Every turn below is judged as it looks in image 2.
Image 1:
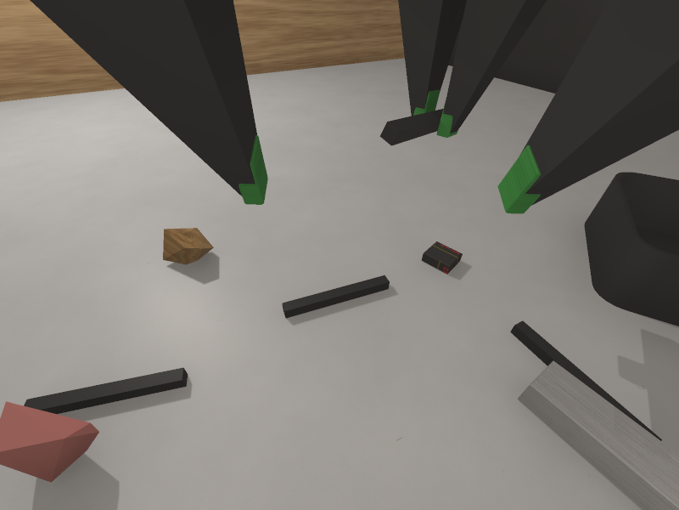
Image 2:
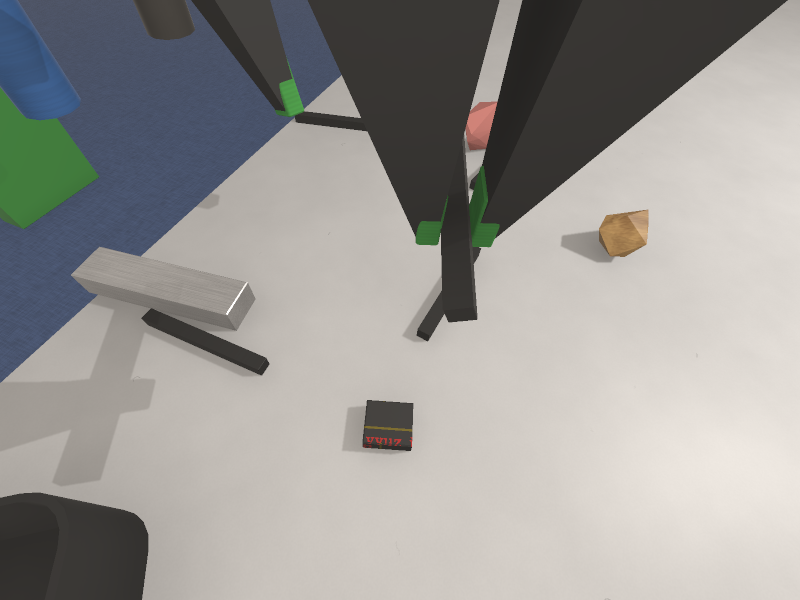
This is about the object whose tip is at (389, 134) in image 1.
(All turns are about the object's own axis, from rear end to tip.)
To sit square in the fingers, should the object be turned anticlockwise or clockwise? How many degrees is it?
19.9 degrees clockwise
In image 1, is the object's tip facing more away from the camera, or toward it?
Toward
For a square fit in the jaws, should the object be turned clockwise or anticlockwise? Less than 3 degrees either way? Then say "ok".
Clockwise
